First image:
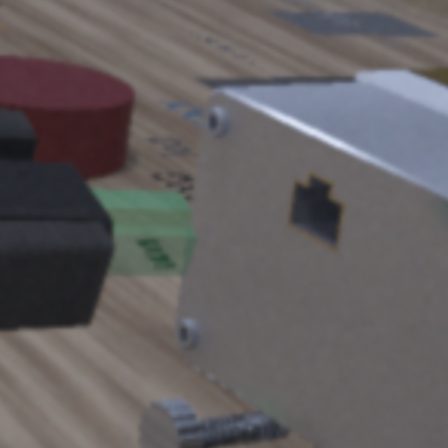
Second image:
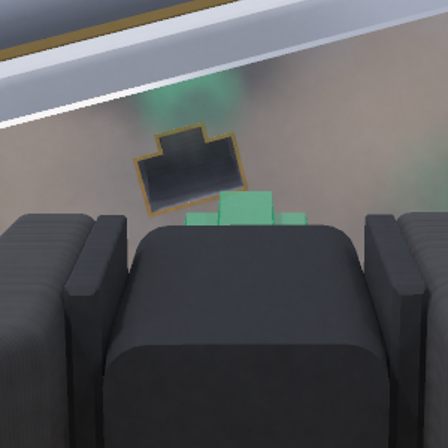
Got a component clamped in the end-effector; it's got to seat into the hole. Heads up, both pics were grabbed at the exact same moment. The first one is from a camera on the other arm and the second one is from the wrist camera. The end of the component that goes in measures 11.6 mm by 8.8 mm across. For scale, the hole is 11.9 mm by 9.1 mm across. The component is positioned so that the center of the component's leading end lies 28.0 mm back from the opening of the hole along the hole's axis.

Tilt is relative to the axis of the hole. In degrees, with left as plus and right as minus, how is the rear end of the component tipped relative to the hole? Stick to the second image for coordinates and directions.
+6.1°
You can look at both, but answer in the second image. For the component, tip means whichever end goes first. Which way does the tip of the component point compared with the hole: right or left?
Right
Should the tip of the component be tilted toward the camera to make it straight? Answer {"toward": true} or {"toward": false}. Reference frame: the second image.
{"toward": true}
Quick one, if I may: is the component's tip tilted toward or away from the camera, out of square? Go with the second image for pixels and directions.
Away
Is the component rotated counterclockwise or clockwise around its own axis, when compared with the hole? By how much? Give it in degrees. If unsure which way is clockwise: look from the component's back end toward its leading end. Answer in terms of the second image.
Clockwise, 13.5 deg
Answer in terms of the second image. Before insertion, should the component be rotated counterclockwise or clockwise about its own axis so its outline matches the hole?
Counterclockwise
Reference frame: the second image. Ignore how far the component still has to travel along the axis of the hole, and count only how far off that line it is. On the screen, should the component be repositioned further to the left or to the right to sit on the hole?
It should be repositioned further to the left.
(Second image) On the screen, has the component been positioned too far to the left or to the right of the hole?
It has been positioned too far to the right.
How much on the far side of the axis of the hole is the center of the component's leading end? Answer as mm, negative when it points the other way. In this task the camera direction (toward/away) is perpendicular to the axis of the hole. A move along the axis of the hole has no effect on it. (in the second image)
-0.1
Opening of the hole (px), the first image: (315, 214)
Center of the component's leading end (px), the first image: (176, 234)
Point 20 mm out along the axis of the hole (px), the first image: (208, 224)
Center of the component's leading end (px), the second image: (246, 244)
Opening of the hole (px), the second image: (191, 174)
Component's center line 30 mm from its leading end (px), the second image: (246, 377)
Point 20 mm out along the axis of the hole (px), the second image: (204, 228)
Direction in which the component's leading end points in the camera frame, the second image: [-0.01, -0.20, 0.98]
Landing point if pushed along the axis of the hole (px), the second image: (218, 165)
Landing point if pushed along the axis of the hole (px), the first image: (330, 220)
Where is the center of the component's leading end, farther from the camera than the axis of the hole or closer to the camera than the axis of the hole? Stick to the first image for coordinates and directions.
Closer
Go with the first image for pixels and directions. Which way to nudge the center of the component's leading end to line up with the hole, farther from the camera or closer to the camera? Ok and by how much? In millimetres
Farther, 3.4 mm
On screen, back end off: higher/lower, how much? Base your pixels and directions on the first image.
Higher, 5.9°
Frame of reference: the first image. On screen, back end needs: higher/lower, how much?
Lower, 5.9°
